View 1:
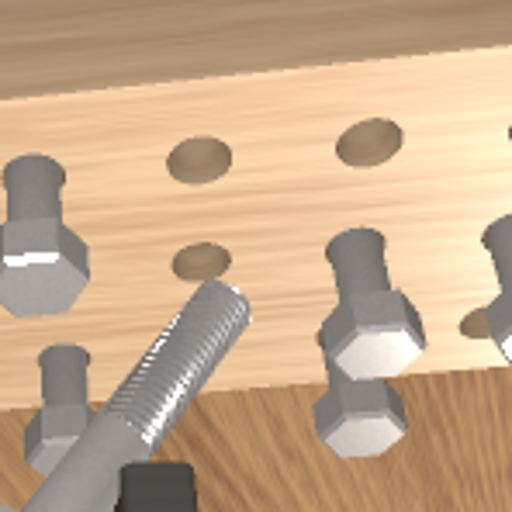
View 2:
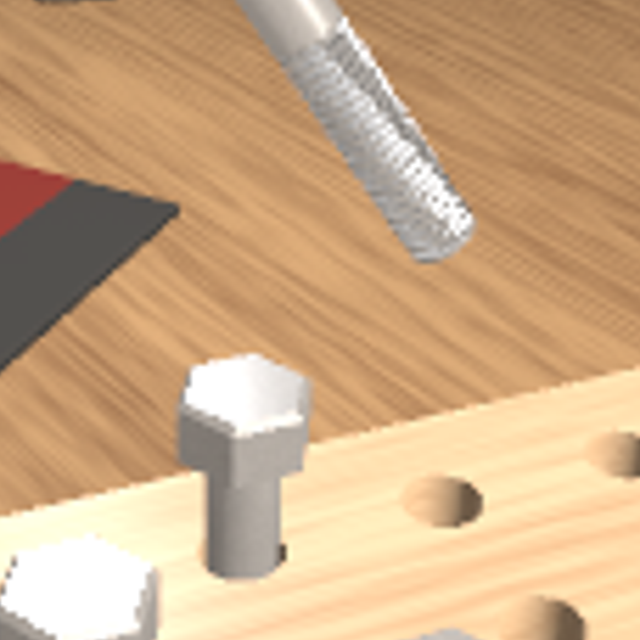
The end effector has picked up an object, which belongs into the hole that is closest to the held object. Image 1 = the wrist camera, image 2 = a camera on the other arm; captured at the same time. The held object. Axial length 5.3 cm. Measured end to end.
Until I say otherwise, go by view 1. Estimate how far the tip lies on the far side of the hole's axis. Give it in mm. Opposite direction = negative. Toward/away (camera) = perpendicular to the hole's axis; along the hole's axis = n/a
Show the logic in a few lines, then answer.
View 1: tip at x=223, y=305, hole at x=199, y=161
View 2: tip at x=444, y=239, hole at x=441, y=500
Let g be the gap along the axis, d the offset away from view 1's camera, and s the offset to the right in view 1
s ≈ 0.7 mm
In view 1 it looks 17.8 mm out along the axis: 0.71 g + 0.71 d = 17.8
In view 2 it looks 26.7 mm out along the axis: 0.79 g - 0.5 d + 0.36 s = 26.7
Solving: g = 30.2 mm, d = -5.1 mm
=> -5.1

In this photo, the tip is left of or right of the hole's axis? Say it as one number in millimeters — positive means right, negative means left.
0.7

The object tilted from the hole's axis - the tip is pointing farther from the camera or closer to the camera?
Farther
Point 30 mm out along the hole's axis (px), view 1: x=220, y=328
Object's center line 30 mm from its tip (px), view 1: x=106, y=458
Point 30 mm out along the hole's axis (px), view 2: x=464, y=265
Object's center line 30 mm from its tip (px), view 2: x=290, y=8
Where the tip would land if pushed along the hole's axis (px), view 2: x=423, y=474
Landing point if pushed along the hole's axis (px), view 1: x=201, y=134
